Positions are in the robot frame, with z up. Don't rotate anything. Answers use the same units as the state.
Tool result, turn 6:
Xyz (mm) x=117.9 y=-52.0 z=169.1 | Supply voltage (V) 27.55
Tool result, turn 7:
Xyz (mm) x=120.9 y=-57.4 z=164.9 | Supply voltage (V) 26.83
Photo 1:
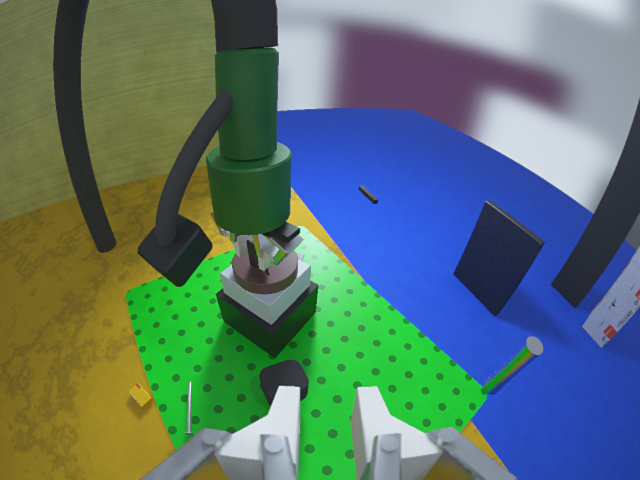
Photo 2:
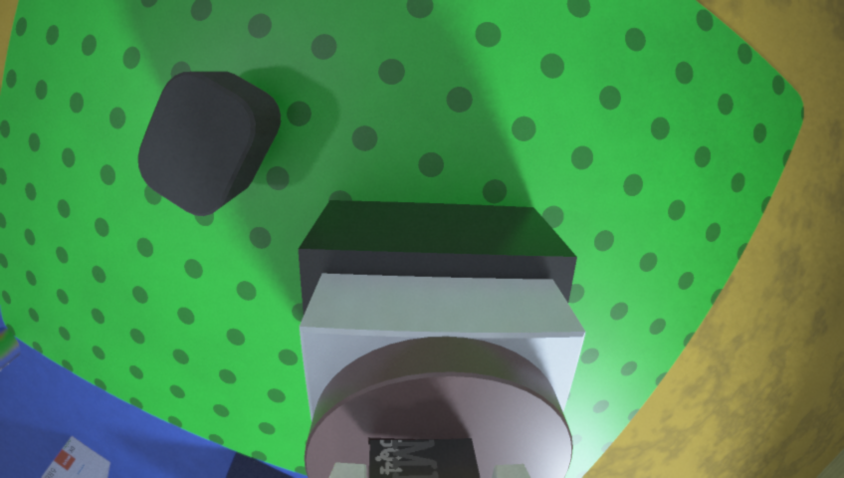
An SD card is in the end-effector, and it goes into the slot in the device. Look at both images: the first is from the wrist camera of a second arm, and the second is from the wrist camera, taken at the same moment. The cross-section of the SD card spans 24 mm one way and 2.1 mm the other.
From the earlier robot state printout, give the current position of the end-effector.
x=120.9 y=-57.4 z=164.9
